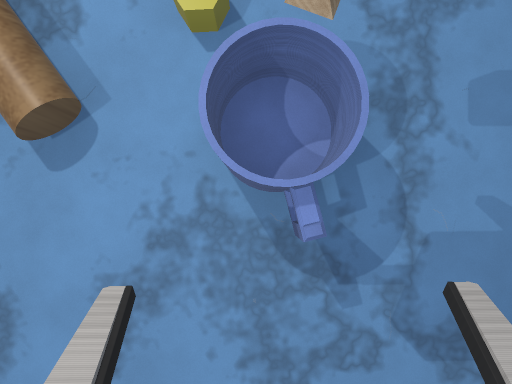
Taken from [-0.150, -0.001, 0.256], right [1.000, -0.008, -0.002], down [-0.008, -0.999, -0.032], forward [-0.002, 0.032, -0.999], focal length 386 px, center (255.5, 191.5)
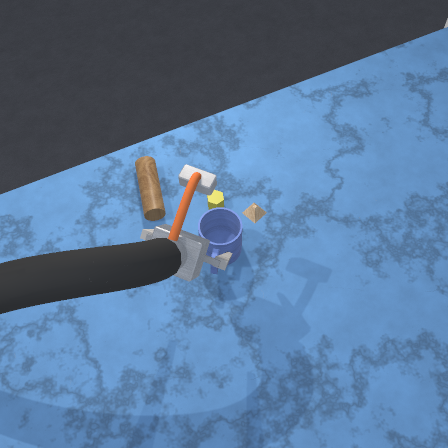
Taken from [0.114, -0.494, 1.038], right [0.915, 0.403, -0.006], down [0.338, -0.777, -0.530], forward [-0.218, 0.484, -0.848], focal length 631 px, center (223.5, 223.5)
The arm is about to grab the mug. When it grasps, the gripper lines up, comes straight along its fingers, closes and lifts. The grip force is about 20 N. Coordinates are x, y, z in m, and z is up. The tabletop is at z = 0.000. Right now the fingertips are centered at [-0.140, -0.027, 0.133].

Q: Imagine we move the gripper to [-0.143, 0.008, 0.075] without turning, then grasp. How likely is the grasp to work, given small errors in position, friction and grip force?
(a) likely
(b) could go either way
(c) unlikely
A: c

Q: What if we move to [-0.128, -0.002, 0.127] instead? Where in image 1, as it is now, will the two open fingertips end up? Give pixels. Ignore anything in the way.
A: [176, 208] and [468, 205]

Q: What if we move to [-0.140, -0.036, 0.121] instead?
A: [145, 307] and [427, 304]

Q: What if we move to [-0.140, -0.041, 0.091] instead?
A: [166, 301] and [396, 298]

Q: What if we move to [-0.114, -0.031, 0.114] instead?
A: [221, 287] and [488, 284]
